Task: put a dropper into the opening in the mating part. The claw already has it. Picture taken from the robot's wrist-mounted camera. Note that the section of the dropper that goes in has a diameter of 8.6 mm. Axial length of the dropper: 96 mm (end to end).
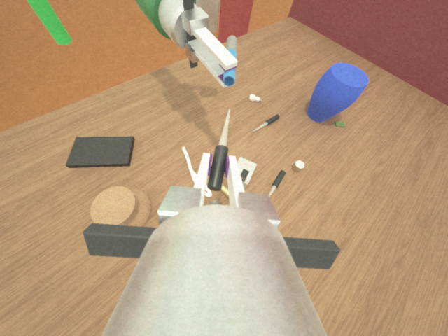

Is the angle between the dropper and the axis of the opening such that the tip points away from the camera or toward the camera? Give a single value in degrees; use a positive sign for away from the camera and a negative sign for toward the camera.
-1
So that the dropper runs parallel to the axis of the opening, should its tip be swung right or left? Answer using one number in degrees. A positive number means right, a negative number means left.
-6
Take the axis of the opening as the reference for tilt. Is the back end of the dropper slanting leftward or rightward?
It slants leftward.
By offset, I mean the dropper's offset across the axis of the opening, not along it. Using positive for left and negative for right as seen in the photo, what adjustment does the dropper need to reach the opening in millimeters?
+3.2 mm
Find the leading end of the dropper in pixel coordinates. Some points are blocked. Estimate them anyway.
(229, 109)
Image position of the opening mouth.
(229, 81)
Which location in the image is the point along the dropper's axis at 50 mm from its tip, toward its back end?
(222, 147)
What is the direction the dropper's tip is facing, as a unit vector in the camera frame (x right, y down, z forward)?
[0.17, -0.91, 0.37]
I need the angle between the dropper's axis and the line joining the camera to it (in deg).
48°
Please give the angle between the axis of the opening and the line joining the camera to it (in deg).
39°
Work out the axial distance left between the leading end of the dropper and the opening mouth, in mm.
45.3 mm
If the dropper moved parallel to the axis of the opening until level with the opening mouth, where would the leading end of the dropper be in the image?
(231, 81)
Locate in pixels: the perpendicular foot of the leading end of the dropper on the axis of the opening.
(226, 109)
